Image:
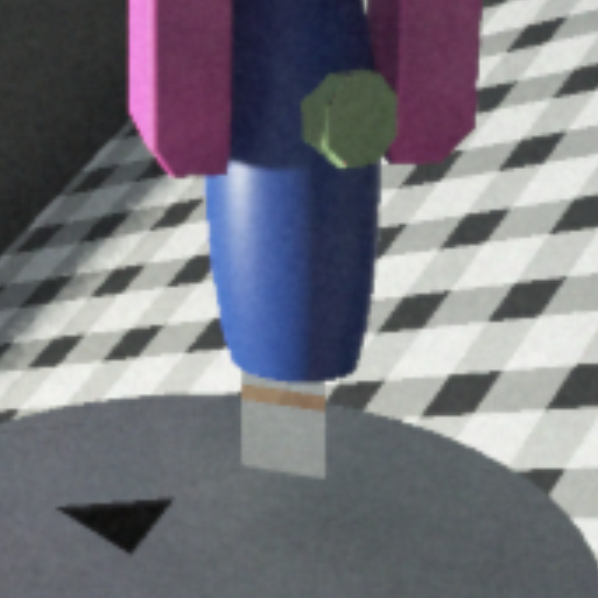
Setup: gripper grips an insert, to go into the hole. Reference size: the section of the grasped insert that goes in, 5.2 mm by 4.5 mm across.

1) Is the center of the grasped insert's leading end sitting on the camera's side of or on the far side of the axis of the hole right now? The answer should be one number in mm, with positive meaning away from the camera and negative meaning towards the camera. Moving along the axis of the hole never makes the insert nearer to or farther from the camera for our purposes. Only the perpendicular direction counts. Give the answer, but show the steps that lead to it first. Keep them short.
Tip at [294, 463], hole at [120, 519]
Gap along the axis ≈ 3.0 mm
Pushed straight in, it lands at [293, 510]
Its miss has a component of 12.1 px away from the camera
Scale that way ≈ 8.42 px/mm
Offset = 12.1 / 8.42 = 1.4 mm
Final answer: 1.4
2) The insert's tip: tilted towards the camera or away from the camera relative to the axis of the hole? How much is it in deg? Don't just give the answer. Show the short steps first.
If it were straight, the insert would be seen about 63° from end-on
It's seen about 69° from end-on
Its rear end leans 69 - 63 = 6° away from the camera, so its tip points towards the camera
Final answer: 6° towards
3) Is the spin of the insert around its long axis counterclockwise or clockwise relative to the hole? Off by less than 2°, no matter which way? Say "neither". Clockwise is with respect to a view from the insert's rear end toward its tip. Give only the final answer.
Counterclockwise
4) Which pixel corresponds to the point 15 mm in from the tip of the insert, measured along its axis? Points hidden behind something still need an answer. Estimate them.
[291, 209]
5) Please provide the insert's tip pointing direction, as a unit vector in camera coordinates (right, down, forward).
[0.04, 0.96, 0.27]
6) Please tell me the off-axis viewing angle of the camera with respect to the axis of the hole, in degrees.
61
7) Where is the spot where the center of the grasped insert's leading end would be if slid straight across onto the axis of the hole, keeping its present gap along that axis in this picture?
[119, 473]
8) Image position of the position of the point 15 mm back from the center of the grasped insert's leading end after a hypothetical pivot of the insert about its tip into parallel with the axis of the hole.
[300, 218]
